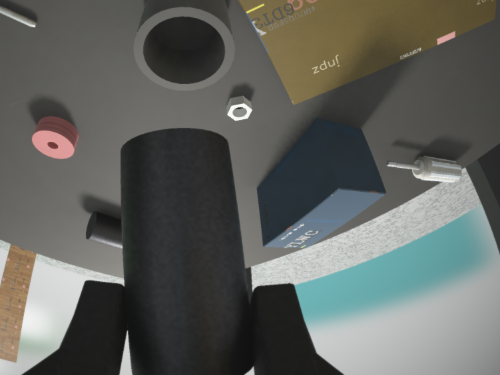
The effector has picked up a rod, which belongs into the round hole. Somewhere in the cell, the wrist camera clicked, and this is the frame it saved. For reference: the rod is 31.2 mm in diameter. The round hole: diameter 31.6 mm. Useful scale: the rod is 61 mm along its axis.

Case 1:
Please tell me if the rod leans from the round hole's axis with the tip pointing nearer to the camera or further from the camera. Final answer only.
Nearer
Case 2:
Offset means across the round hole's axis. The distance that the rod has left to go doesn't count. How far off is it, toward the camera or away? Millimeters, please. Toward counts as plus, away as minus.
-4.1 mm
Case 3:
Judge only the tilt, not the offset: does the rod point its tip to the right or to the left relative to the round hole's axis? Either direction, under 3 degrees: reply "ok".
Left
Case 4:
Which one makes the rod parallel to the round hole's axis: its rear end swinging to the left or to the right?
Left
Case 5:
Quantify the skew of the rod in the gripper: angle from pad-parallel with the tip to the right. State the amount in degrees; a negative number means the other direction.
-6
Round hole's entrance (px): (184, 52)
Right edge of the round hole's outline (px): (224, 55)
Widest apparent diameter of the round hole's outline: 82 px
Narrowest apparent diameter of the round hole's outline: 67 px
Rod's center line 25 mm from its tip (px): (181, 239)
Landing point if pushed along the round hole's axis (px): (180, 61)
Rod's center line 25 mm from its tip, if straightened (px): (170, 233)
